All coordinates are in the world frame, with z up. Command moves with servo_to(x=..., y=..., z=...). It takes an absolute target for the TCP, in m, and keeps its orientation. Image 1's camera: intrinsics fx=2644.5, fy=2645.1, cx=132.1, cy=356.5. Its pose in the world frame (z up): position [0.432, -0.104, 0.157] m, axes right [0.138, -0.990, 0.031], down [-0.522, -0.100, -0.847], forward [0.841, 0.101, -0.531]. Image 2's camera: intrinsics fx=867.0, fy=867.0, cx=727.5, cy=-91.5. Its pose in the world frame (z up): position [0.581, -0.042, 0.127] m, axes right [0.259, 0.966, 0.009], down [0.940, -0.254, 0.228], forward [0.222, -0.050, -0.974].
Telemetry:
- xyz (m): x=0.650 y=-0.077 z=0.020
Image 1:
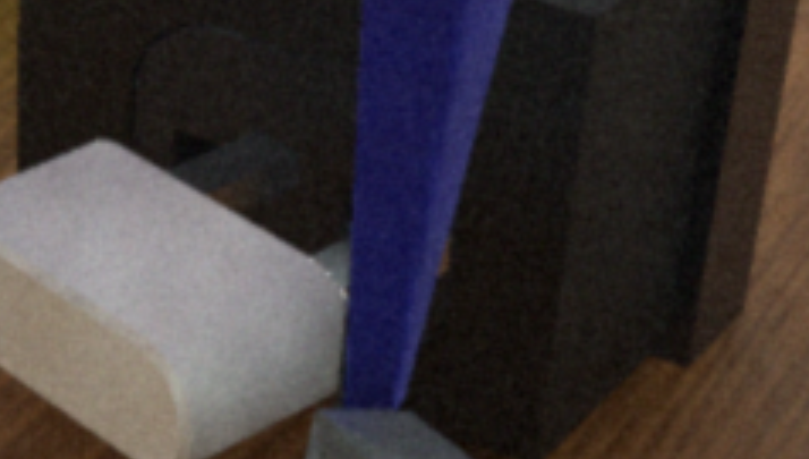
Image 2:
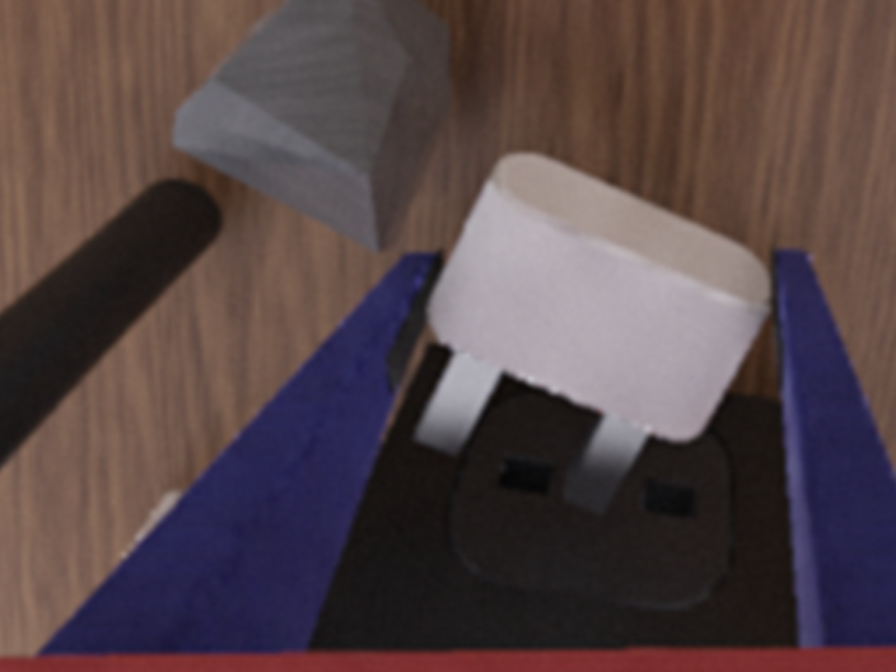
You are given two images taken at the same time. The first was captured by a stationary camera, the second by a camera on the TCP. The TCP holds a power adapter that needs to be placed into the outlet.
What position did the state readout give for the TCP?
x=0.650 y=-0.077 z=0.020
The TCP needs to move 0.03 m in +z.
servo_to(x=0.650, y=-0.077, z=0.050)
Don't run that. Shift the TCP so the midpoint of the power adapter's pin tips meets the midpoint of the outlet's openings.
servo_to(x=0.664, y=-0.069, z=0.012)
